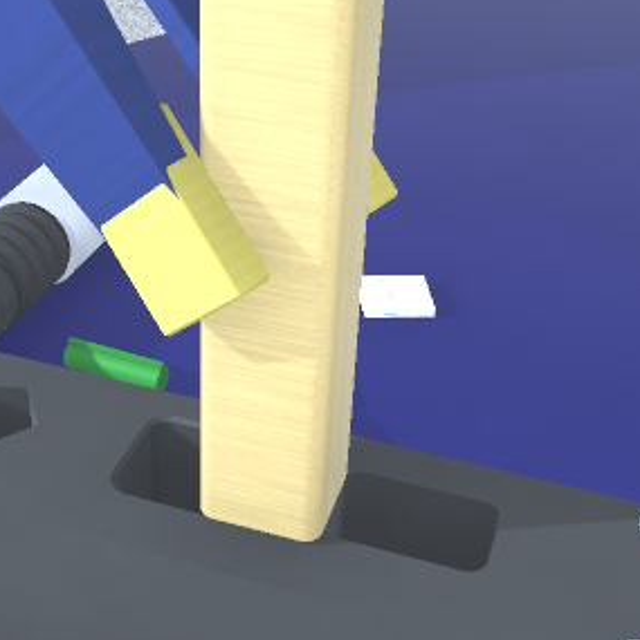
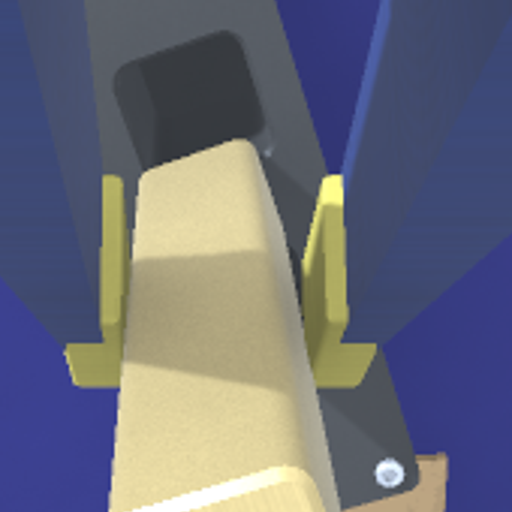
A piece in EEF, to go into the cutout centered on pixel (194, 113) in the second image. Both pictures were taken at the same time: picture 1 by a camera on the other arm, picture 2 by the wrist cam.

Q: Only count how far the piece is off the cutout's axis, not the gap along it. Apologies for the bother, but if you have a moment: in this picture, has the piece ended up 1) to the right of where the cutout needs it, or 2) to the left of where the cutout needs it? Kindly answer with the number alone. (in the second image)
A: 1
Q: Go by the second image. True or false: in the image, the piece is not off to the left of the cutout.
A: True
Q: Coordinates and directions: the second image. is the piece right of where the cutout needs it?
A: yes
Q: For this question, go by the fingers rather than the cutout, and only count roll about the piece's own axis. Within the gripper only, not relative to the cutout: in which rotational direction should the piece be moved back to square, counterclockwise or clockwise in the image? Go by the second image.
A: Clockwise
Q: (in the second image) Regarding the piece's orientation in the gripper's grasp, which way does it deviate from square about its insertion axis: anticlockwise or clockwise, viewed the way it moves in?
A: Anticlockwise
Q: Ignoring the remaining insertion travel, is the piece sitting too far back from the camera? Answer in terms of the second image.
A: Yes.
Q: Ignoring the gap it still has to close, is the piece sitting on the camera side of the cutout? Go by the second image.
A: No
